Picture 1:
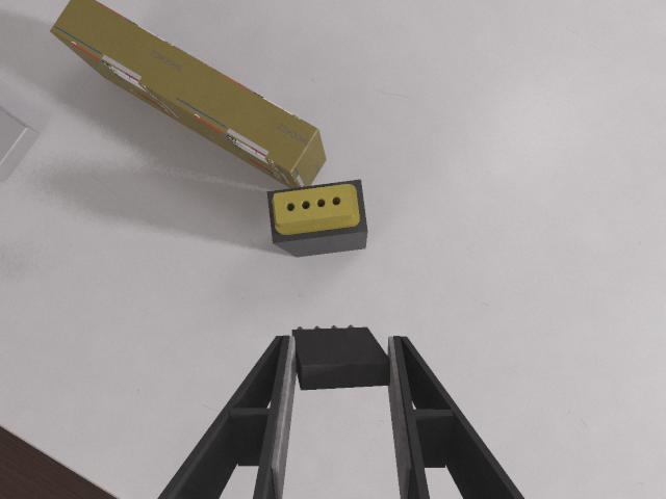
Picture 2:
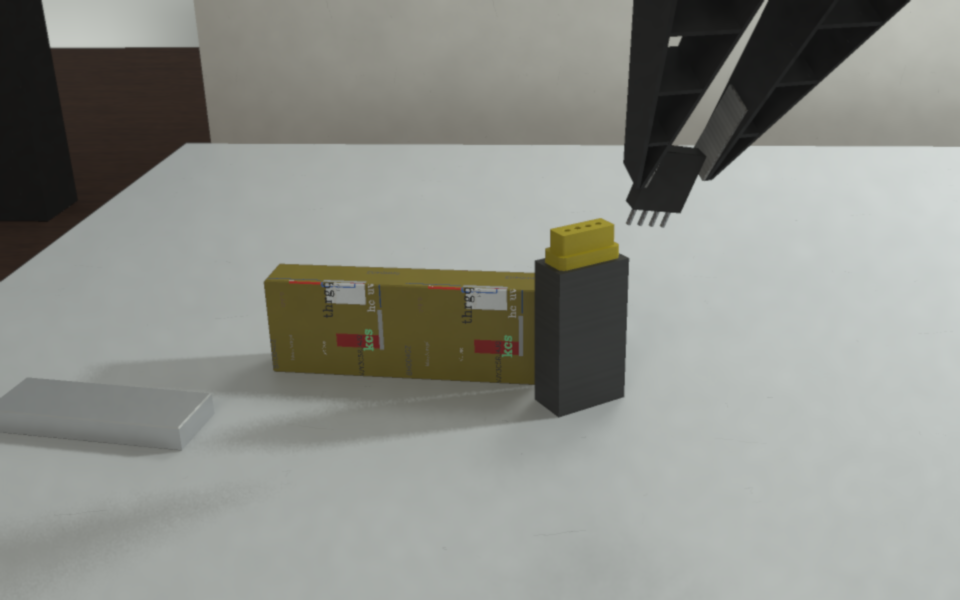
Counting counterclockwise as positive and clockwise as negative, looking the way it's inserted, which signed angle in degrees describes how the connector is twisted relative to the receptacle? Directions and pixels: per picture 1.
-7°
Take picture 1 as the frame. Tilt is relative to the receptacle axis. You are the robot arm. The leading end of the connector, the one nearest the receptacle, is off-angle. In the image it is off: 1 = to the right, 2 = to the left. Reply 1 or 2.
2
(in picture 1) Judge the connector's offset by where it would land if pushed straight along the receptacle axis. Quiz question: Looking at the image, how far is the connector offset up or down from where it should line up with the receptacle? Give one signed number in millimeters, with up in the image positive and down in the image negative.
-40 mm
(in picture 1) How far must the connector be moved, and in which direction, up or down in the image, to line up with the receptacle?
40 mm up
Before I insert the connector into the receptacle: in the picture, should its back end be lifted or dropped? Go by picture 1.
Lifted
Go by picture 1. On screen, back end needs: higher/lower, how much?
Higher, 16°
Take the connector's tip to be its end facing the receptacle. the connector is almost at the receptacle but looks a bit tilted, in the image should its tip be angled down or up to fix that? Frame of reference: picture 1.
its tip should be angled down.
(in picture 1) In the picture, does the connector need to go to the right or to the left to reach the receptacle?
It needs to go to the left.
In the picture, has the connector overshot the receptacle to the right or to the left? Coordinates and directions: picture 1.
It has overshot to the right.
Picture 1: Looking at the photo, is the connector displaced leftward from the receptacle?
No
